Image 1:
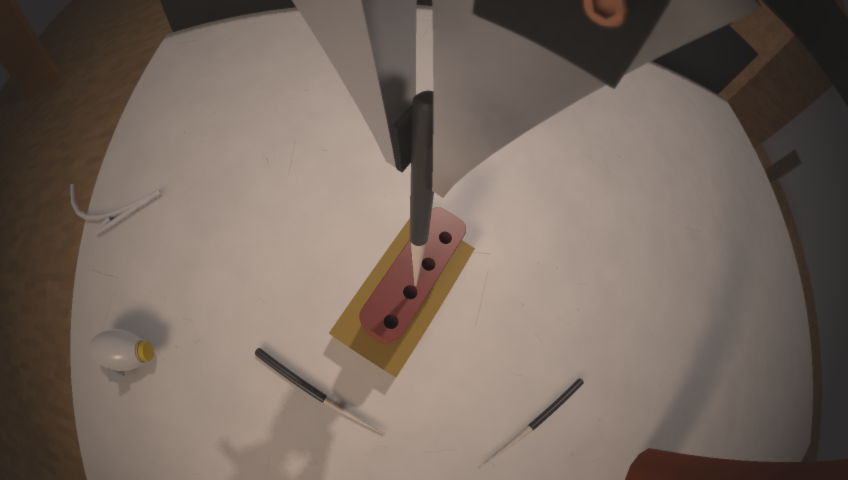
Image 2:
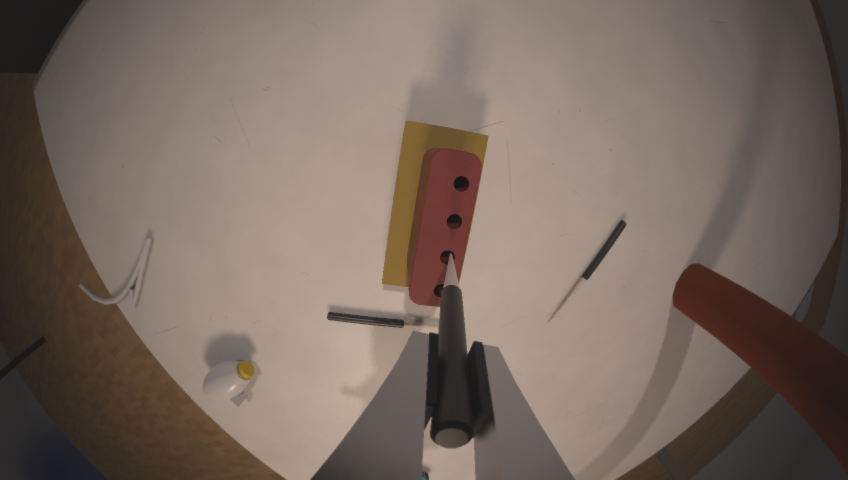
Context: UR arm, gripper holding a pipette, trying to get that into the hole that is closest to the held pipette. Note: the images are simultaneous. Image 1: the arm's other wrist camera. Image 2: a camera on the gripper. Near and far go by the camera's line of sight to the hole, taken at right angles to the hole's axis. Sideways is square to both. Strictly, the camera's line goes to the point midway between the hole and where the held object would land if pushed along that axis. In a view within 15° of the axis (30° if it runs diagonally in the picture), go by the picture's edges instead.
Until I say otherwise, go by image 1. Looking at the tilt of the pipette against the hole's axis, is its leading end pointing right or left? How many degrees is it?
6° right
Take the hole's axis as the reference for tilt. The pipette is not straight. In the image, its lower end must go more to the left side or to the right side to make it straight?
left
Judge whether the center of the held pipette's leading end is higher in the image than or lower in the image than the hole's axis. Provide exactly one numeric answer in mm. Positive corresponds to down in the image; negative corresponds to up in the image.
-3
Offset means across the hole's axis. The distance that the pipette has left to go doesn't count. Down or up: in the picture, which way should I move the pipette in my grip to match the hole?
down
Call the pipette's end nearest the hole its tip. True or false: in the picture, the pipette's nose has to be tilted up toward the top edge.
True
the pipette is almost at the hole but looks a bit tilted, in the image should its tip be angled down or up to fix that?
its tip should be angled up.
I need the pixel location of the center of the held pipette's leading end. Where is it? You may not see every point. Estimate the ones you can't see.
x=415, y=284
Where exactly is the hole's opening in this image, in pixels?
x=410, y=292
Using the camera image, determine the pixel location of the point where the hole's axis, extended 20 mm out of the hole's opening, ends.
x=415, y=284
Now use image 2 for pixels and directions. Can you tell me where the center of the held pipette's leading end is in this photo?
x=450, y=254
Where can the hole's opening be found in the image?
x=447, y=257
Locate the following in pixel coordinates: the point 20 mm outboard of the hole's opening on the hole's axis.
x=453, y=271
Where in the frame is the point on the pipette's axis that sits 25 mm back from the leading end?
x=451, y=269
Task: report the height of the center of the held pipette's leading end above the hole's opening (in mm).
6
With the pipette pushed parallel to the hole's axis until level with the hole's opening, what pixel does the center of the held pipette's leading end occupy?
x=449, y=251
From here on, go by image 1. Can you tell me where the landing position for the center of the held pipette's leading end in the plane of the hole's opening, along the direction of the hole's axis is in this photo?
x=414, y=287
